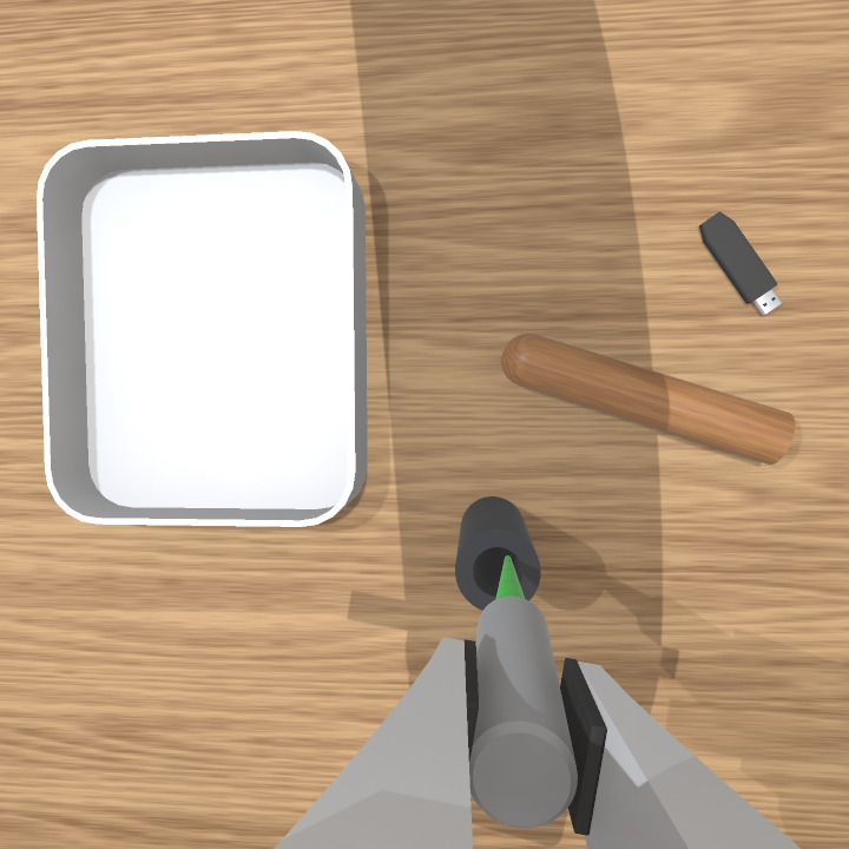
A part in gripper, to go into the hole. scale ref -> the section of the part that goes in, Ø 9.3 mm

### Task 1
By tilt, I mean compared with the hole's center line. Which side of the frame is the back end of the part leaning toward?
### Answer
Left

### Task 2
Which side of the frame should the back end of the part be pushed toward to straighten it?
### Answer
Right

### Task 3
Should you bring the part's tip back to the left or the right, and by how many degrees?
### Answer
The left, 2°

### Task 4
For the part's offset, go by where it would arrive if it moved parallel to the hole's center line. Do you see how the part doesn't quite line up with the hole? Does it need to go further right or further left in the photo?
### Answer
It needs to go further left.

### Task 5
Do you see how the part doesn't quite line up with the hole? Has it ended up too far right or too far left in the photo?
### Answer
It's ended up too far right.

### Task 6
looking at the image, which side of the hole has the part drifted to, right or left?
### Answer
right

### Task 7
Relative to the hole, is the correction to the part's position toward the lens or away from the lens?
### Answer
Away from the lens

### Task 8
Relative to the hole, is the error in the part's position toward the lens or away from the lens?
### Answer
Toward the lens
